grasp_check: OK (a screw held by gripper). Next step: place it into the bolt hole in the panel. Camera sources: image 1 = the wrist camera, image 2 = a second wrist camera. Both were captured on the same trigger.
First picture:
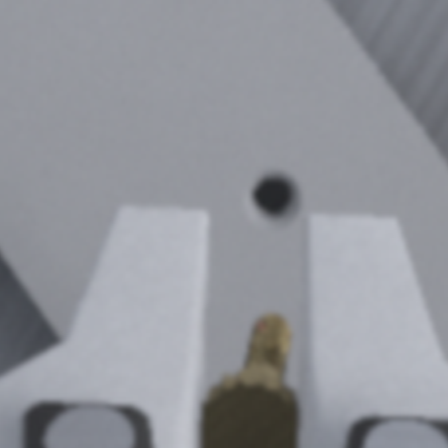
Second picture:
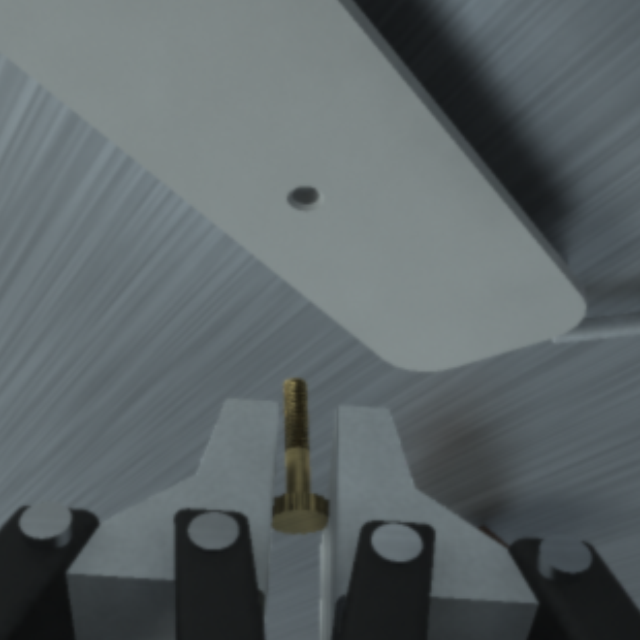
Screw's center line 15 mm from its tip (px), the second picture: [298, 494]
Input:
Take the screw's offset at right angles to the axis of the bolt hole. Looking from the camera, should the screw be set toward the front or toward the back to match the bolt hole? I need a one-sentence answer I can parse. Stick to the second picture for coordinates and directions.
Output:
It should be set toward the back.
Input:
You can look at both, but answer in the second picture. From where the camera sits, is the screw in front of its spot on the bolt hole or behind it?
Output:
in front
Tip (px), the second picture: [295, 383]
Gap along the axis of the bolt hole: 31 mm
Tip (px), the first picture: [271, 332]
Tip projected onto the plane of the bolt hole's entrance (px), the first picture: [271, 223]
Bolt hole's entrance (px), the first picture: [272, 199]
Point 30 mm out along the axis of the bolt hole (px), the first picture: [272, 299]
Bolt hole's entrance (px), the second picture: [305, 199]
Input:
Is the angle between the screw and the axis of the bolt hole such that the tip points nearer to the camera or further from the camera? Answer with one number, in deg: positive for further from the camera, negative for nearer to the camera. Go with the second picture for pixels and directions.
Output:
3
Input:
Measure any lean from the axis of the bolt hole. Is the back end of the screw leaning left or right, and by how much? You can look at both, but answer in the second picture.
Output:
Right, 4°
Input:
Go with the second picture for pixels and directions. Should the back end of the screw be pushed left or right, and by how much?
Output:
Left, 4°
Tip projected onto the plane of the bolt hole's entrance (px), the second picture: [306, 189]
